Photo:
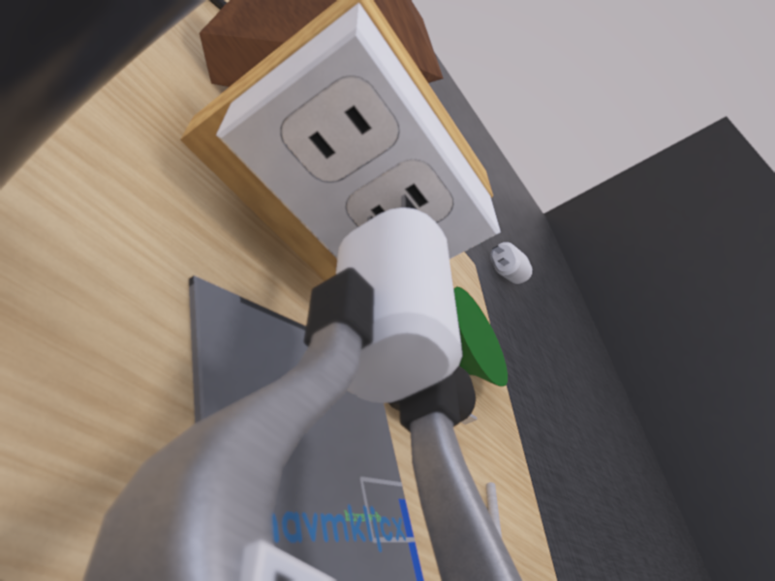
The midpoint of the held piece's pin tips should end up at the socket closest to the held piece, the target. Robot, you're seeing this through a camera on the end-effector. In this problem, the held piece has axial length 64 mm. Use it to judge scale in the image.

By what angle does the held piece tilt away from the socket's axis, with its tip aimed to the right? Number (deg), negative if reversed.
+1
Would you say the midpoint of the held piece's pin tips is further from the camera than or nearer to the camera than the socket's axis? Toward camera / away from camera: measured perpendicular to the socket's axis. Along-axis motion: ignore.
Further
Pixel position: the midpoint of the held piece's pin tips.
(391, 212)
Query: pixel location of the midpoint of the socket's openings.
(399, 206)
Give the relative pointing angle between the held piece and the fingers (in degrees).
0 degrees
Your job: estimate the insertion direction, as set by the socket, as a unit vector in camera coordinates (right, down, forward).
[-0.02, -0.66, 0.75]
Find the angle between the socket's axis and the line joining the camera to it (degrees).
33 degrees
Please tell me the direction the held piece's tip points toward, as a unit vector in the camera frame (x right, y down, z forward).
[0.00, -0.65, 0.76]
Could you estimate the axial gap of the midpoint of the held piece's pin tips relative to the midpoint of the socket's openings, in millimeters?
1.0 mm
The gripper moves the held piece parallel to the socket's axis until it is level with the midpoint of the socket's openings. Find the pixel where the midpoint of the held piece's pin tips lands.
(391, 210)
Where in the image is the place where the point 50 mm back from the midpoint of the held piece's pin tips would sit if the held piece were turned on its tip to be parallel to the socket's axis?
(396, 327)
